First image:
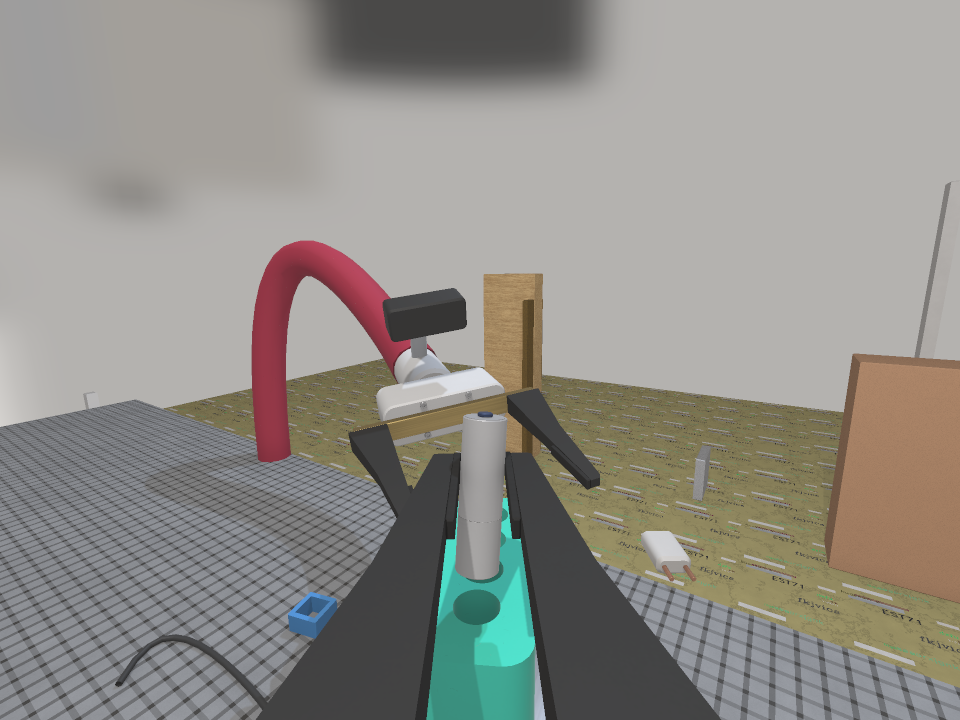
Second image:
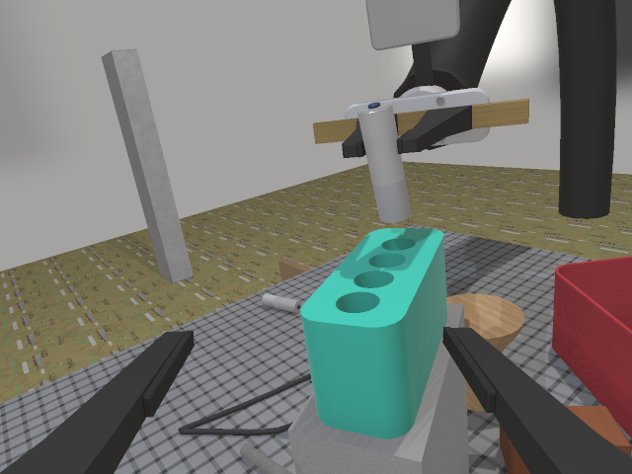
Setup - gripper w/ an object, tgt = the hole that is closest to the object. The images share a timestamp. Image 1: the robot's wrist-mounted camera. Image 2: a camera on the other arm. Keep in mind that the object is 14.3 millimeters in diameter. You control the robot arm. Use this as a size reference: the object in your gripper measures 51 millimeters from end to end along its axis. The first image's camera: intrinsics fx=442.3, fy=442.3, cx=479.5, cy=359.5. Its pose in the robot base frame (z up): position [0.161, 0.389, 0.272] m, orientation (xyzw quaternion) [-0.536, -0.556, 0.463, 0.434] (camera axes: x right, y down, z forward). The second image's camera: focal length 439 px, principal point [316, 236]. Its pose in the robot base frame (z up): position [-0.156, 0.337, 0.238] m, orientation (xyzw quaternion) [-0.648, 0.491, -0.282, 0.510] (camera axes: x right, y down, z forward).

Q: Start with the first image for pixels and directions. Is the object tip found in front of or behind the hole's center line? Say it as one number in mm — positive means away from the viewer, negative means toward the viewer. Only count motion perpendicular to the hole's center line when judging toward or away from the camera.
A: 0.3
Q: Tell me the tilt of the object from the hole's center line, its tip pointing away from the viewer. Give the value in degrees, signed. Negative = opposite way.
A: -9.5
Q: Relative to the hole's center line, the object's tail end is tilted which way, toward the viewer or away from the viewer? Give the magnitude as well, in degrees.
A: away, 9.5°
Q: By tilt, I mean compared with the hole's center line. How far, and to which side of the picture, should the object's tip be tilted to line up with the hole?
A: 4.0° to the right
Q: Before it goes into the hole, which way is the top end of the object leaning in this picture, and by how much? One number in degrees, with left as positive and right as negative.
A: -4.0°
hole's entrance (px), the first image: [476, 606]
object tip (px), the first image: [476, 569]
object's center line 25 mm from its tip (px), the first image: [481, 493]
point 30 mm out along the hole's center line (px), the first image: [475, 523]
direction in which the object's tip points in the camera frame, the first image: [-0.05, 1.00, 0.03]
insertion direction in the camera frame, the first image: [0.01, 0.98, 0.19]
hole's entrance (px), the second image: [398, 244]
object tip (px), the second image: [395, 216]
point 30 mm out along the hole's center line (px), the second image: [393, 180]
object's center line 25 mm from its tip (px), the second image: [385, 164]
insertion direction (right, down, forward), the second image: [0.14, 0.94, 0.32]
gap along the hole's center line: 13.6 mm
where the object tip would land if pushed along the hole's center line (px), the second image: [397, 244]
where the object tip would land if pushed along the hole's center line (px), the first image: [477, 605]
